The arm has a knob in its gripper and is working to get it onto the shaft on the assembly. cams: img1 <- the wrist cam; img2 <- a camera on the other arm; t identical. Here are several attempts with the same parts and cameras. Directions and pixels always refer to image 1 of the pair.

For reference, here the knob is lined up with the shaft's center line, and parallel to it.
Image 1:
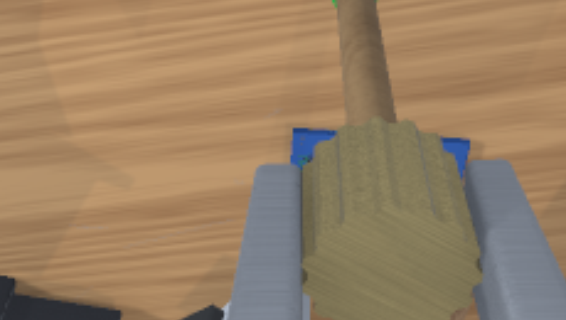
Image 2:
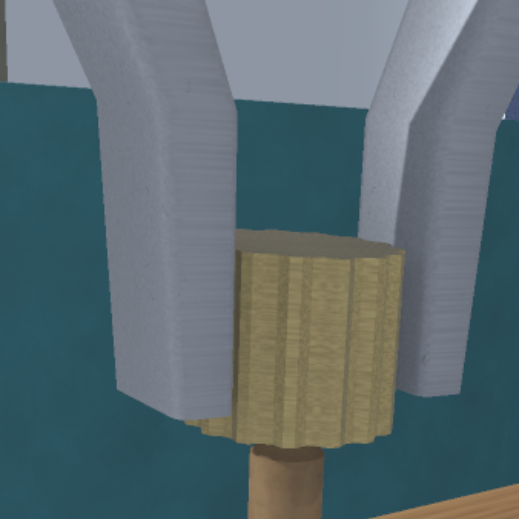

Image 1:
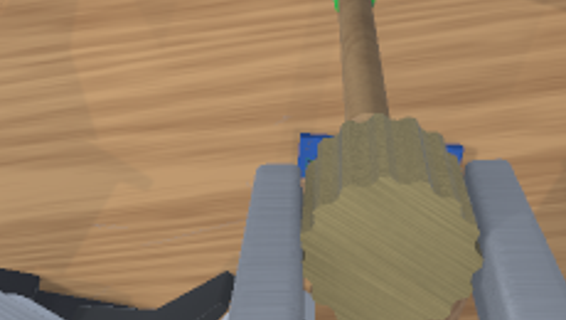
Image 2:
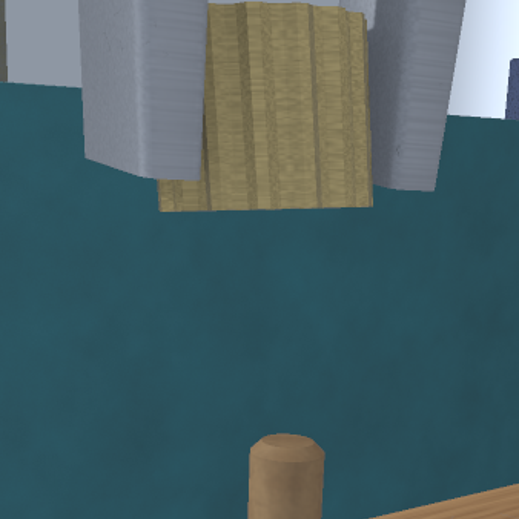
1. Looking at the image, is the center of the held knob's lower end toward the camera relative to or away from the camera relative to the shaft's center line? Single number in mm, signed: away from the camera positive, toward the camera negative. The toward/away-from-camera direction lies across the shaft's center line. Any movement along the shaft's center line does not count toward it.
-7

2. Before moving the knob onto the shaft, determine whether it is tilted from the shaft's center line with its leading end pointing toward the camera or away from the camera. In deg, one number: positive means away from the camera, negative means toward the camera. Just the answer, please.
7

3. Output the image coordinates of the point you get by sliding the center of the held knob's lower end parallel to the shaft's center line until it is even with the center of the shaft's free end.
(372, 102)

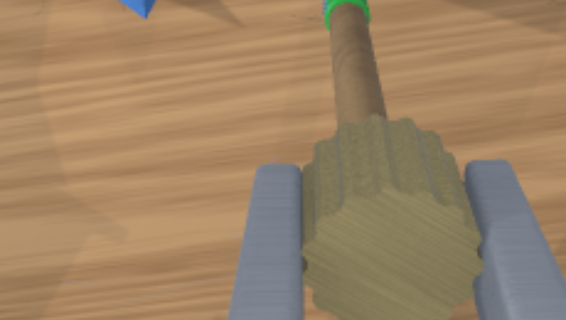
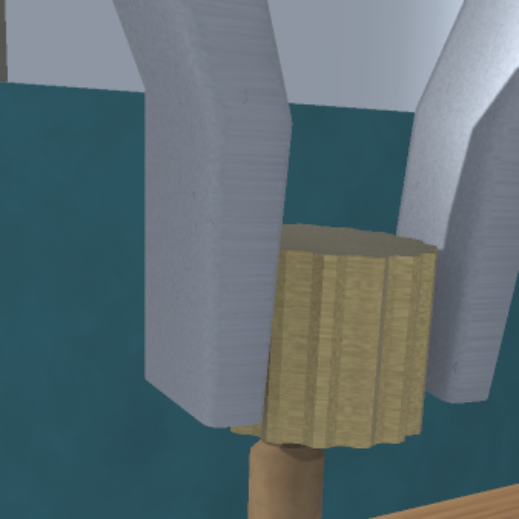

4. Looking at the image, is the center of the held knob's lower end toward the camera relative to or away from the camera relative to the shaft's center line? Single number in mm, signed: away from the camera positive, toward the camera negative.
3

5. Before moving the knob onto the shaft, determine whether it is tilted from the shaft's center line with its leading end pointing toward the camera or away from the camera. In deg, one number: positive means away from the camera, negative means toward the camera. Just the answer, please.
-1

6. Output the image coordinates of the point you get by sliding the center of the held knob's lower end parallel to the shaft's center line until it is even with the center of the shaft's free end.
(377, 172)
